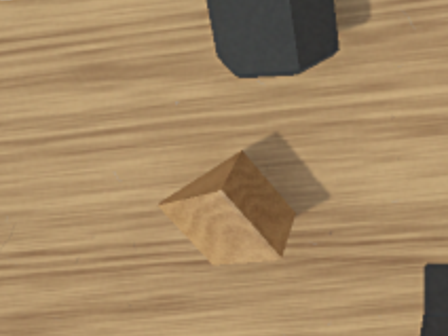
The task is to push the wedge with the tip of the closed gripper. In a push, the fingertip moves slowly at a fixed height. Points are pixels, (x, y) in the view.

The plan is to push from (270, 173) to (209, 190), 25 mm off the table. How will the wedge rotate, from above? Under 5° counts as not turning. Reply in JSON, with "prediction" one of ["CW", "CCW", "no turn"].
{"prediction": "CCW"}
